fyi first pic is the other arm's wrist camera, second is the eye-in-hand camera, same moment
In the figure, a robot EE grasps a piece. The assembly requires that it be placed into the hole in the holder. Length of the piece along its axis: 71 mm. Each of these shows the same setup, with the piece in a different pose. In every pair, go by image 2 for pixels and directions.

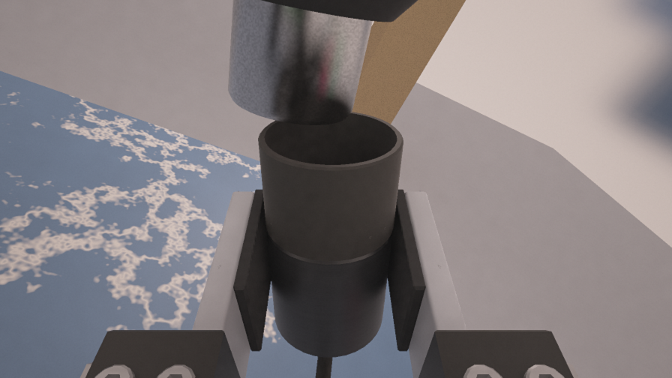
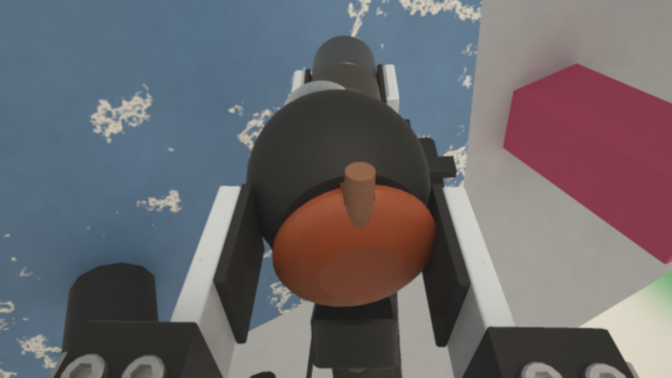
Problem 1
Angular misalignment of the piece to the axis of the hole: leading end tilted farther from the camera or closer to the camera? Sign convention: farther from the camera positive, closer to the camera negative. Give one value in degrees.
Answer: 3
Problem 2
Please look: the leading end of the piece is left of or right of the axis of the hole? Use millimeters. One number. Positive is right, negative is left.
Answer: -9.4
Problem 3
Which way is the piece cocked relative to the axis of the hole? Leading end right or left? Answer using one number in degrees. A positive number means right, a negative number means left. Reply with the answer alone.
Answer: -10
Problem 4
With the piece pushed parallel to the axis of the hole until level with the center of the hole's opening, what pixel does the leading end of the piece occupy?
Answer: [319, 108]
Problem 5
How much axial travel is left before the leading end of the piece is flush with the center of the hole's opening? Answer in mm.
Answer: 4.3 mm

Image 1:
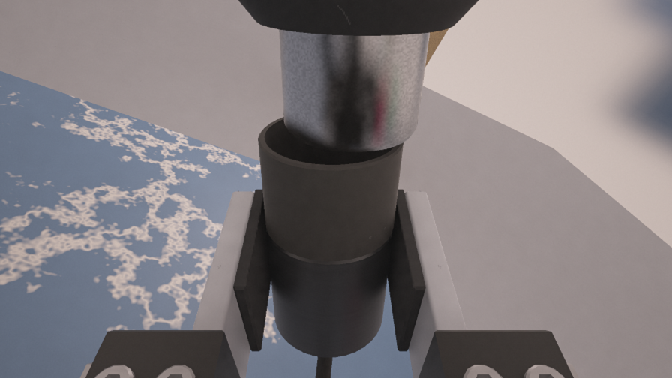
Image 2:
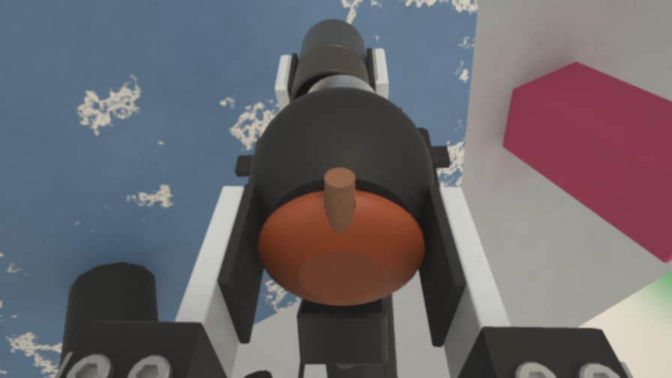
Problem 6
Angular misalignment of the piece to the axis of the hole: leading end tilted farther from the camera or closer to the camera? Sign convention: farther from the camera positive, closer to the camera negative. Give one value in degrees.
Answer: 0
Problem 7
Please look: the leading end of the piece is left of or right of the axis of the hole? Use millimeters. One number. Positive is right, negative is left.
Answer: 3.8
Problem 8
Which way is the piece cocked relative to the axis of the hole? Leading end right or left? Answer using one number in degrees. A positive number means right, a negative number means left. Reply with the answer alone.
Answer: 0
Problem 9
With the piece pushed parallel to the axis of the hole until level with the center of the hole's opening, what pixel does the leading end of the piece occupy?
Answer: [341, 106]
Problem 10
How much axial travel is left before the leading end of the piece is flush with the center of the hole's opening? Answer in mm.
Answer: 1.8 mm

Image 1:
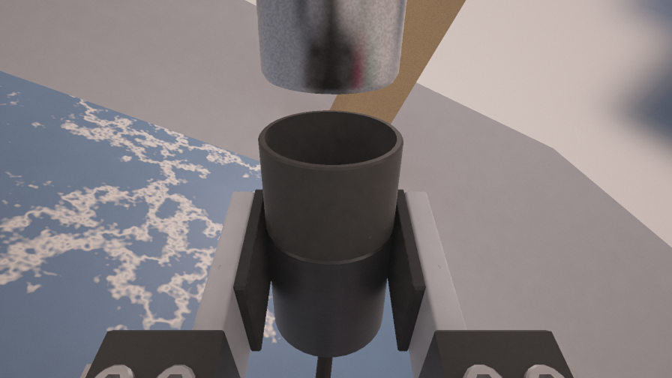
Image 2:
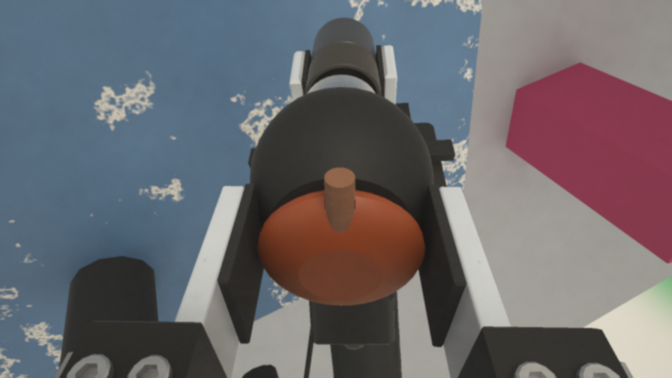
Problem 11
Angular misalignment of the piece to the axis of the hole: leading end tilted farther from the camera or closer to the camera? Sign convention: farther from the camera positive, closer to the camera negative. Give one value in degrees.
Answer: 0
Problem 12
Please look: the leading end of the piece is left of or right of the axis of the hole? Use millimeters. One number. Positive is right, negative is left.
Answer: -0.6
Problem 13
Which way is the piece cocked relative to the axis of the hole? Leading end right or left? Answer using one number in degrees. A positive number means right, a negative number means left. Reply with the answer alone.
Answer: -1
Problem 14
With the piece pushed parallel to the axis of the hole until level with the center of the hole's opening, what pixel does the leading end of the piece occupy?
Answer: [341, 93]
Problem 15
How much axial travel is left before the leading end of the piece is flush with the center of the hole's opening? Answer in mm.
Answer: 11.4 mm
